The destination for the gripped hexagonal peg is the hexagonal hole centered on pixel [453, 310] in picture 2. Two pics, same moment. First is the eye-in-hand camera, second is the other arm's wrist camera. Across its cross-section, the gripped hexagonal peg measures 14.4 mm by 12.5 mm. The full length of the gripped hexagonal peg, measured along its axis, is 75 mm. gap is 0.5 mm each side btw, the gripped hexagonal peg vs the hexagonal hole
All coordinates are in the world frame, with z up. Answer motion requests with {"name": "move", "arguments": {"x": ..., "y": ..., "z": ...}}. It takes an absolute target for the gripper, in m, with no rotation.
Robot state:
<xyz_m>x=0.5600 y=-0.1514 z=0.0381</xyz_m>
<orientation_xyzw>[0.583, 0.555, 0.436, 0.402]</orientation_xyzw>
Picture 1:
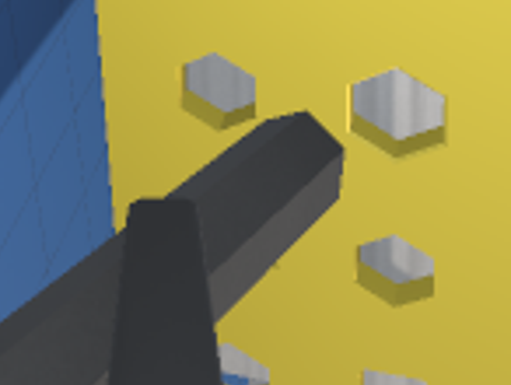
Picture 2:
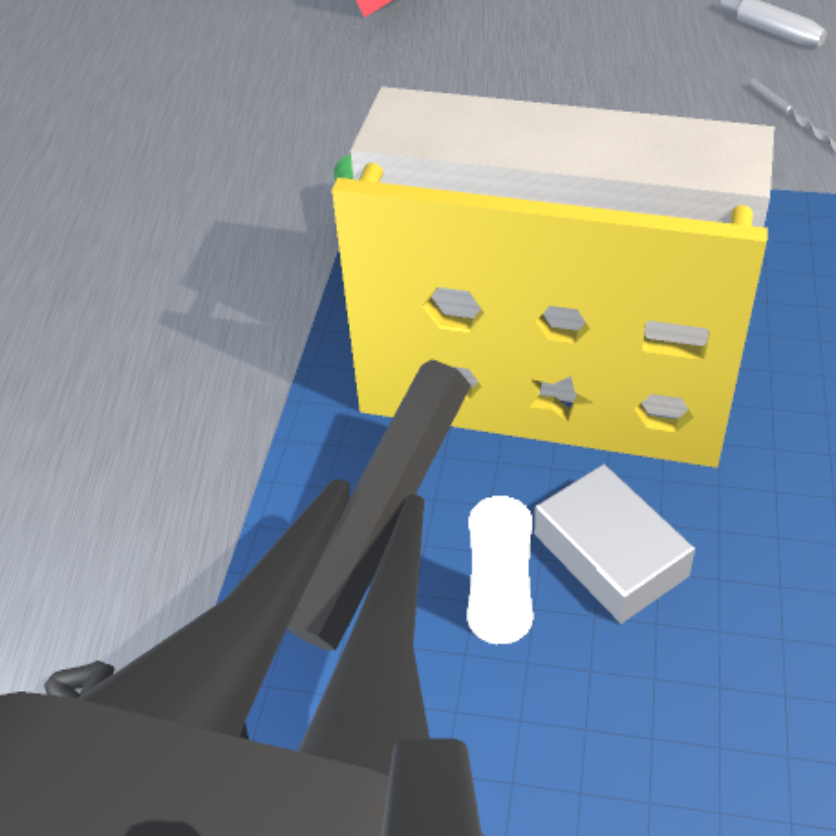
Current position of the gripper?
x=0.5600 y=-0.1514 z=0.0381
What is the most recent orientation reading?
[0.583, 0.555, 0.436, 0.402]
